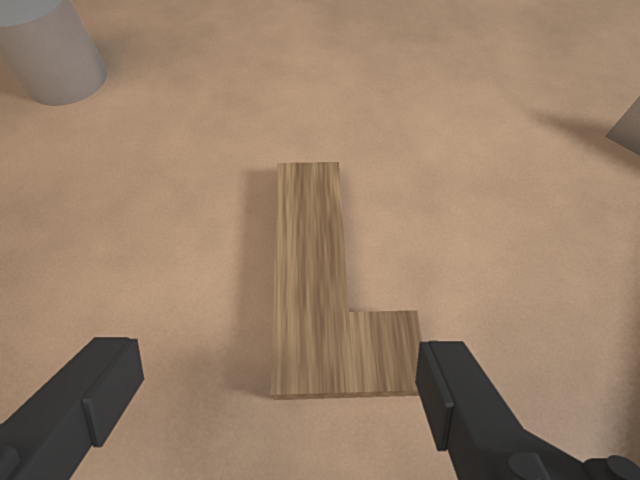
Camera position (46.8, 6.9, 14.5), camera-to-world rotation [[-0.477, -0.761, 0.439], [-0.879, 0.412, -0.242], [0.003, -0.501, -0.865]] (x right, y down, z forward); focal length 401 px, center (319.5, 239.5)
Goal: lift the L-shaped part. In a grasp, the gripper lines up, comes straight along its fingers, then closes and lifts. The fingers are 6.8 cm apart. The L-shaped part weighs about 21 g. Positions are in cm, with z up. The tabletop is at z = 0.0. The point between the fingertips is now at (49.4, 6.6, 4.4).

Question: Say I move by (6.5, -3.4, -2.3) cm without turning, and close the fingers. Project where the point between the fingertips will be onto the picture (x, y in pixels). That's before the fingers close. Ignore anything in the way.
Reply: (291, 183)

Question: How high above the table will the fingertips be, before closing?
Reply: 2.1 cm

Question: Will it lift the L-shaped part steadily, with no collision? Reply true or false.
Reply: false

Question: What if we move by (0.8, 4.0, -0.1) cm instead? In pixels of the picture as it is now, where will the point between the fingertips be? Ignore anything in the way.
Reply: (110, 411)

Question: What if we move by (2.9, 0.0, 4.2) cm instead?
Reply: (193, 168)
